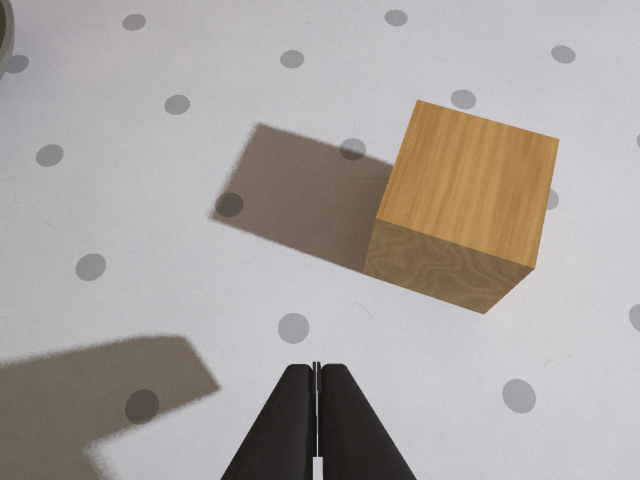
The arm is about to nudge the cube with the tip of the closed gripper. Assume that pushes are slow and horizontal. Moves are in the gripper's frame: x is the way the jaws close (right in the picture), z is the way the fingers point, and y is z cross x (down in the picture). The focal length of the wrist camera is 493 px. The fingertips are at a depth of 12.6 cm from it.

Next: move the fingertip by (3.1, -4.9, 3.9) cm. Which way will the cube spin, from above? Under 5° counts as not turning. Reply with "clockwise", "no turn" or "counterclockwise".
clockwise
